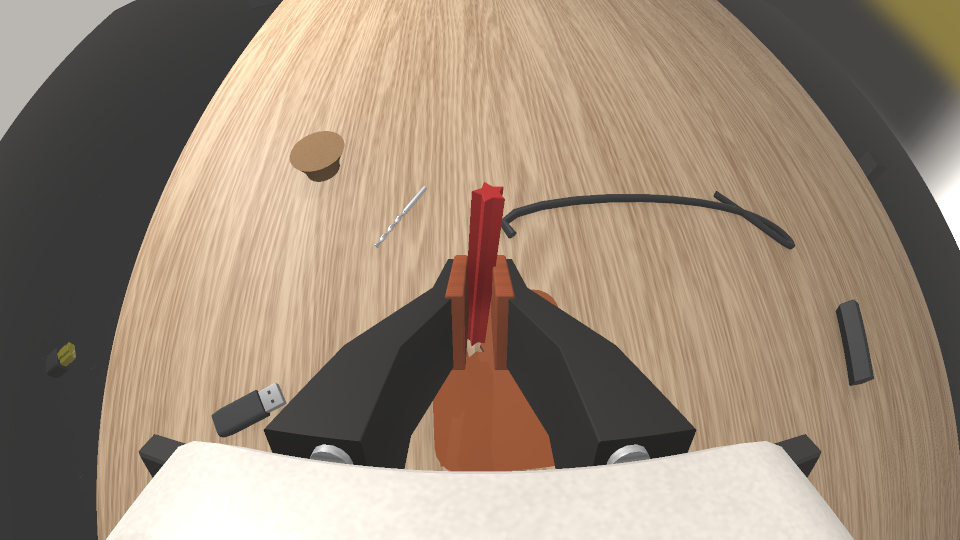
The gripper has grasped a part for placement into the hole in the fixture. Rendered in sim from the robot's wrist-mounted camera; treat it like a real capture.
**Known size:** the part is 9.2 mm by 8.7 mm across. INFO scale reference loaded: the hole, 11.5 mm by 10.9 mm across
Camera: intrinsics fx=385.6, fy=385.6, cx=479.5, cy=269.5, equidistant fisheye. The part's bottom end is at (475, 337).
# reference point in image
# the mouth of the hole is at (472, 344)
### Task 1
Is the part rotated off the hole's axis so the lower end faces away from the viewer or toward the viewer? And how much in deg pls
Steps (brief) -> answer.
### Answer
If it were straight, the part would be seen about 19° from end-on
It's seen about 31° from end-on
Its tail end leans 31 - 19 = 12° away from the viewer, so its lower end points toward the viewer
So: Toward, 12 degrees
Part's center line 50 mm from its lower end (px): (483, 252)
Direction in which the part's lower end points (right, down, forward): [-0.06, 0.66, 0.75]
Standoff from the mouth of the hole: 9.6 mm
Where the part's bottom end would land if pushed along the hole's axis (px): (474, 344)
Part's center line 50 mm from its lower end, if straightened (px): (484, 283)
